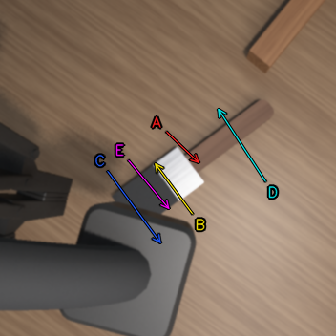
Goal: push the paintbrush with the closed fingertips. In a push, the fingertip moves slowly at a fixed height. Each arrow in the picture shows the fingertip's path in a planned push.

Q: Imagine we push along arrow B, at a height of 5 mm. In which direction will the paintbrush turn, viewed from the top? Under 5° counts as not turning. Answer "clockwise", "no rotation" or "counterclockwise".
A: clockwise
